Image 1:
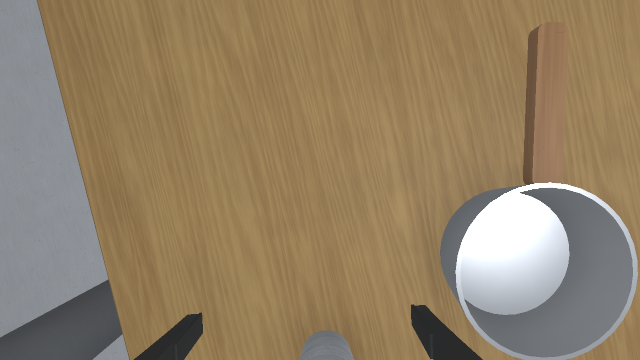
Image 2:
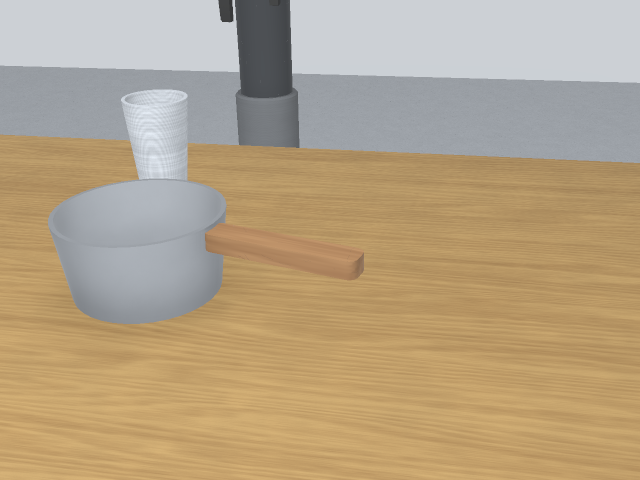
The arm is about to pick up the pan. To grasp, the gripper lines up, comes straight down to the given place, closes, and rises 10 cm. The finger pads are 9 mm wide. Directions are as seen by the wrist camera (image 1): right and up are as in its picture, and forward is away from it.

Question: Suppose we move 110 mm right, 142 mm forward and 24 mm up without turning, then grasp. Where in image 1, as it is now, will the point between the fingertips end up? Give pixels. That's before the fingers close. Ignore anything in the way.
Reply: (452, 224)

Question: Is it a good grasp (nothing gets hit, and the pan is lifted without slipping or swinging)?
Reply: No.
